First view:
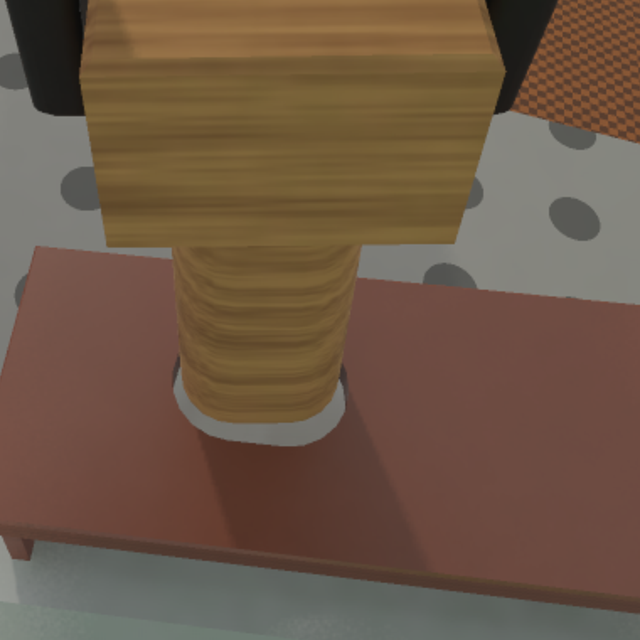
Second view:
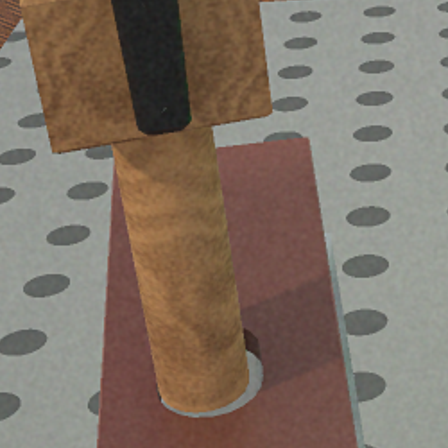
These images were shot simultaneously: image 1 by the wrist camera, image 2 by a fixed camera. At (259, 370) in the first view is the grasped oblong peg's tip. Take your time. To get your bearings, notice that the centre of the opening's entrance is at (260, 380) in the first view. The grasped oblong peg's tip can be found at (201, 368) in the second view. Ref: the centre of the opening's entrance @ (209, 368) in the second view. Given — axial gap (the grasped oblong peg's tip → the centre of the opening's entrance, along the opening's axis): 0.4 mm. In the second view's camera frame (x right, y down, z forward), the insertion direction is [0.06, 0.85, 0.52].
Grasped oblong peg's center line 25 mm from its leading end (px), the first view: (263, 282)
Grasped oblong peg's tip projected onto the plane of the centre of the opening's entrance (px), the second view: (201, 370)

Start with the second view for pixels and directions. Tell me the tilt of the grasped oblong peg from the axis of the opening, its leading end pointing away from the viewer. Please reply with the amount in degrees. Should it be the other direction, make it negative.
0.9

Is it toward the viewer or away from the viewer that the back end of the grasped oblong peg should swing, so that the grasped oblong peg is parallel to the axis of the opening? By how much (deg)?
0.9° away
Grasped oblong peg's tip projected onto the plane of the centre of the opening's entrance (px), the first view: (259, 371)
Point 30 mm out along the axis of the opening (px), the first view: (269, 274)

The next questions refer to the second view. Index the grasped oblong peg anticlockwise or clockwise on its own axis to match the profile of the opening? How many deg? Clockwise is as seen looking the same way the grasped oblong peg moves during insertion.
6.5° clockwise

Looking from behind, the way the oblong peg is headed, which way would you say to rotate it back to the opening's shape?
Clockwise.
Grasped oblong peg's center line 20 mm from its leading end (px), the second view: (186, 279)
